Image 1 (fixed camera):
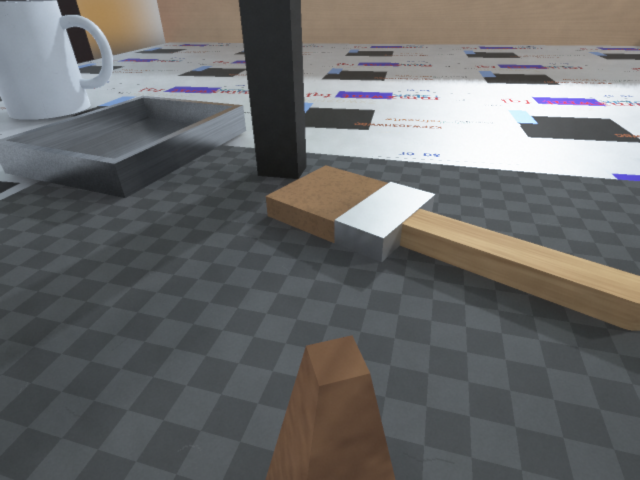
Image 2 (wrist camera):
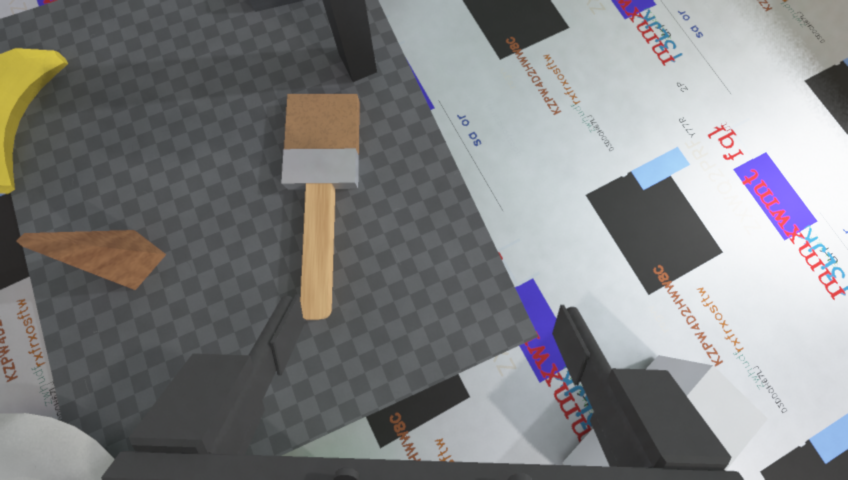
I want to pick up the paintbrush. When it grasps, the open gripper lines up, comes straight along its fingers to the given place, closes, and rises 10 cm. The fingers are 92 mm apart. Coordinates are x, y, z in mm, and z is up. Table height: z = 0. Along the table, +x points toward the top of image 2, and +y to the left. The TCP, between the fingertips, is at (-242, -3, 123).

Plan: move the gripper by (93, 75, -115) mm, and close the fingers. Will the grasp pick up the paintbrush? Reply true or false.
true
